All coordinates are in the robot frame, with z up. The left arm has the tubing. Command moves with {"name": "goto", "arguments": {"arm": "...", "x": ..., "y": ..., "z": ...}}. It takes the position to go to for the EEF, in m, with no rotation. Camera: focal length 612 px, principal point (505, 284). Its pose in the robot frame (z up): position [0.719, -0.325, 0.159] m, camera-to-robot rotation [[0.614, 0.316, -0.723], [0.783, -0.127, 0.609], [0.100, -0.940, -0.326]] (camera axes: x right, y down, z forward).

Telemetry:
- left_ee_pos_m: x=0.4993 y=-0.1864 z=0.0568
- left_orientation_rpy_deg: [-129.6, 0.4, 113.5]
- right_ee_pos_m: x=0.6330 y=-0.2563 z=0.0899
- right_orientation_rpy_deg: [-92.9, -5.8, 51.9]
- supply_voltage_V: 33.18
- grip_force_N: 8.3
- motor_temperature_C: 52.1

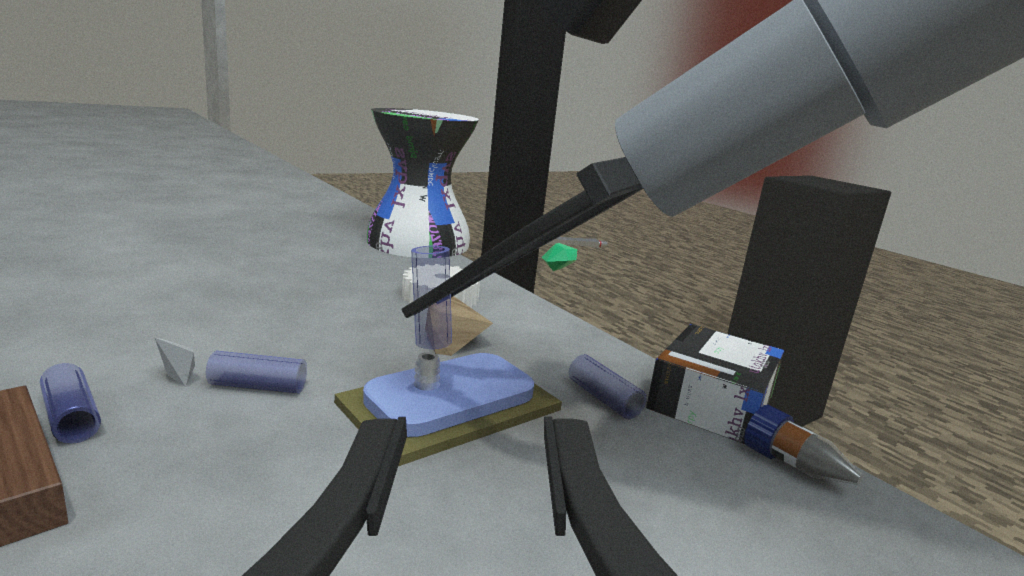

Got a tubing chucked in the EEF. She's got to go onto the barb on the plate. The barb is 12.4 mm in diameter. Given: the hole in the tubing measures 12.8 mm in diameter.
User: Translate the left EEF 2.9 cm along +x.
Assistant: {"name": "goto", "arguments": {"arm": "left", "x": 0.5283, "y": -0.1864, "z": 0.0568}}
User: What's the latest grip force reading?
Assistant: 8.3 N
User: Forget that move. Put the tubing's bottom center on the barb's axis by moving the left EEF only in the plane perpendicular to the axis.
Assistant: {"name": "goto", "arguments": {"arm": "left", "x": 0.4901, "y": -0.1829, "z": 0.0568}}
